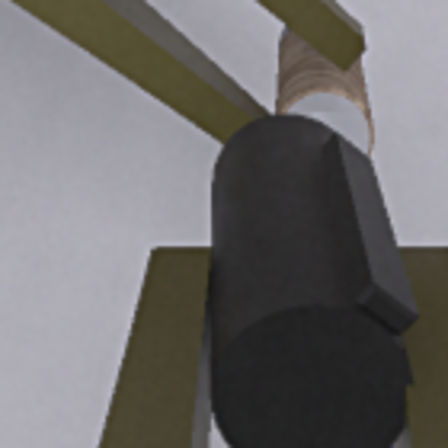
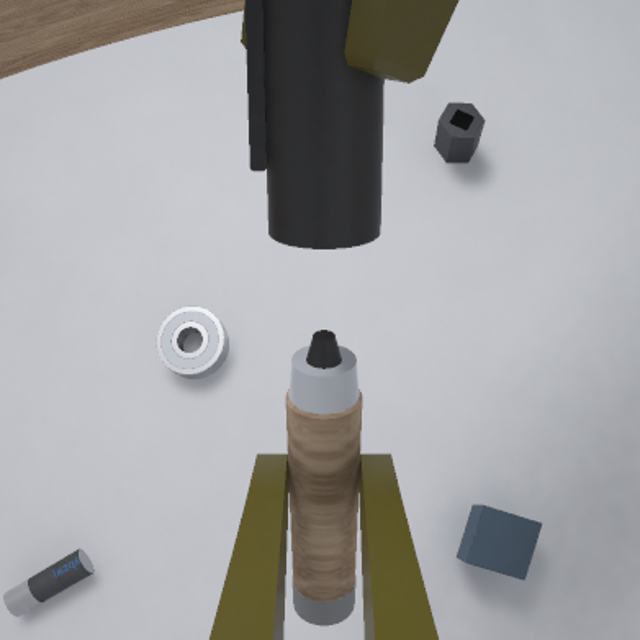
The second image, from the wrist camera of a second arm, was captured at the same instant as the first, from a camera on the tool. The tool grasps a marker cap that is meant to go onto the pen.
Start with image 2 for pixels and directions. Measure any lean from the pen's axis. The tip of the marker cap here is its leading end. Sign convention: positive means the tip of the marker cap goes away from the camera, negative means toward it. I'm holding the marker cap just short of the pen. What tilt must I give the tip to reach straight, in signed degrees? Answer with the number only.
4
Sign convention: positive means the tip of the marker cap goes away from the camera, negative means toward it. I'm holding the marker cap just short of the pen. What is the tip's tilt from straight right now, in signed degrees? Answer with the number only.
-4
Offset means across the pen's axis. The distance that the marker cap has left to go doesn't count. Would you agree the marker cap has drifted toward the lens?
Yes
